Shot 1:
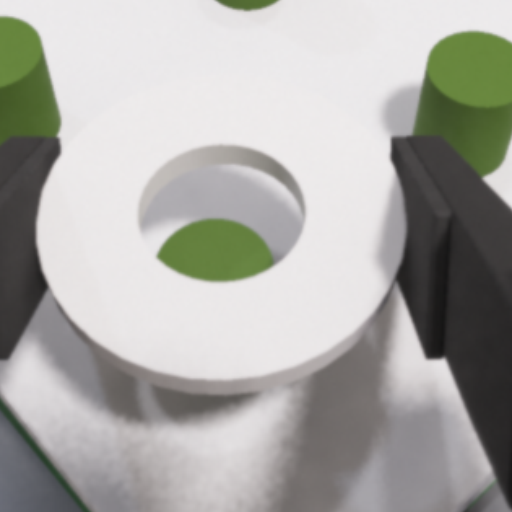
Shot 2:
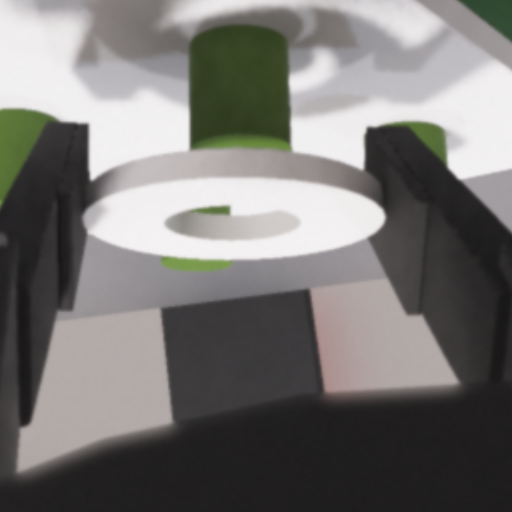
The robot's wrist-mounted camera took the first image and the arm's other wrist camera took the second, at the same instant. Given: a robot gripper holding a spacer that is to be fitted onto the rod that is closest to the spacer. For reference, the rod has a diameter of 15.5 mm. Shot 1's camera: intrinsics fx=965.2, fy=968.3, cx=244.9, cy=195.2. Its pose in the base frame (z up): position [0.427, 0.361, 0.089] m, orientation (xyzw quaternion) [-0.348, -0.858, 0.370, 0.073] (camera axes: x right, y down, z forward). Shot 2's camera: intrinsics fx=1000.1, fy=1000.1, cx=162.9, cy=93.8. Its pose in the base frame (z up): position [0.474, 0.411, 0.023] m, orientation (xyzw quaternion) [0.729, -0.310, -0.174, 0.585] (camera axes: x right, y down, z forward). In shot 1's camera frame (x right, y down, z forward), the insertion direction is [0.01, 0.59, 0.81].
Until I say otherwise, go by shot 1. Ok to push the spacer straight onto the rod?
Yes. It's lined up and straight, so push it straight on.
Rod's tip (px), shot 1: [213, 268]
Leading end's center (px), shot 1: [222, 229]
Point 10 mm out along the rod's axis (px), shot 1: [210, 224]
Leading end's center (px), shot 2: [231, 196]
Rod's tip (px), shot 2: [240, 152]
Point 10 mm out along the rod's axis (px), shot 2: [241, 216]
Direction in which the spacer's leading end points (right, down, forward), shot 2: [0.01, -0.92, 0.39]
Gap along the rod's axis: 6.4 mm
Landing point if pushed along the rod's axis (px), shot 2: [230, 155]
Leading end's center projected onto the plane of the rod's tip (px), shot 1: [224, 257]
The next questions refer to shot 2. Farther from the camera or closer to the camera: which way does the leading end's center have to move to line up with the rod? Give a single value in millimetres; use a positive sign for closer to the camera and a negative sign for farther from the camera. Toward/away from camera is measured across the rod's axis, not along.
1.5
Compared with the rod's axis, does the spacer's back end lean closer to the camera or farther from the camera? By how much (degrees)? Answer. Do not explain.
0.0°
